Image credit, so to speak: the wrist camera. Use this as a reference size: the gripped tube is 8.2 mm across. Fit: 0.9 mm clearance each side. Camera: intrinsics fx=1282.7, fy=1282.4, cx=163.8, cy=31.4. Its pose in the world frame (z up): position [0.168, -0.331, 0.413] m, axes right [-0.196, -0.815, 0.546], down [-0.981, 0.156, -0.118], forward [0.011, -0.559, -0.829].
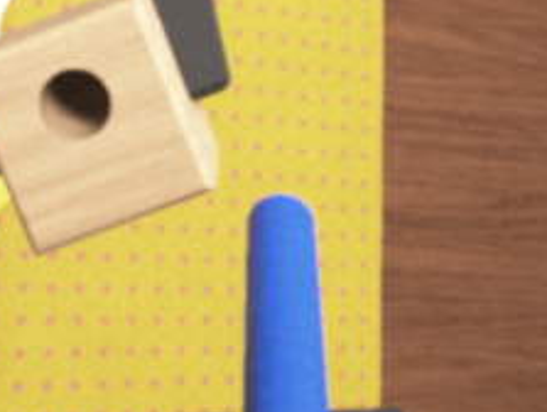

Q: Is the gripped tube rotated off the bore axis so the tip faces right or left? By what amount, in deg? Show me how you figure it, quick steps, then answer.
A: Tip at (280, 224)
30 mm back along its center line: (284, 373)
If it were straight, that would be at (293, 314)
The difference has a component of 7.8 px left
At about 10.23 px/mm, that's 7.8 / 10.23 = 0.8 mm
Its back end leans asin(0.8 / 30) = 2° that way, so its tip points right
So: Right, 2 degrees

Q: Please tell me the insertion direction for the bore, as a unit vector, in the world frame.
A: [0.14, -0.61, -0.78]

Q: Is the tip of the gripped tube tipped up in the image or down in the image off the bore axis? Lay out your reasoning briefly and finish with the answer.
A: Tip at (280, 224)
30 mm back along its center line: (284, 373)
If it were straight, that would be at (293, 314)
The difference has a component of 62.3 px down in the image
At about 9.73 px/mm, that's 62.3 / 9.73 = 6.4 mm
Its back end leans asin(6.4 / 30) = 12° that way, so its tip points up in the image
So: Up

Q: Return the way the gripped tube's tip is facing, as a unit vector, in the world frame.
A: [0.34, -0.63, -0.69]

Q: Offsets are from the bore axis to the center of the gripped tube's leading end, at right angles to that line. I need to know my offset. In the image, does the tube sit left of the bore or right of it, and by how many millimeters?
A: Right of it, 26.9 mm

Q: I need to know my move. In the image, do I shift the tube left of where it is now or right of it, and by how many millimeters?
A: Left of it, 26.9 mm

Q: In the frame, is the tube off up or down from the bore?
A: down

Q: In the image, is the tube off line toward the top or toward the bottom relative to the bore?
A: Toward the bottom
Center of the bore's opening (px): (75, 104)
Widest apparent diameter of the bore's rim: 74 px
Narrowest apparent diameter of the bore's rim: 71 px
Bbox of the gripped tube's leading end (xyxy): [246, 194, 314, 254]
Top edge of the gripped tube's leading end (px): (281, 194)
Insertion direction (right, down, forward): [0.05, -0.14, 0.99]
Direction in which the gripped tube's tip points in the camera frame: [0.07, -0.35, 0.93]
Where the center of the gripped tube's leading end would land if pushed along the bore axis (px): (274, 184)
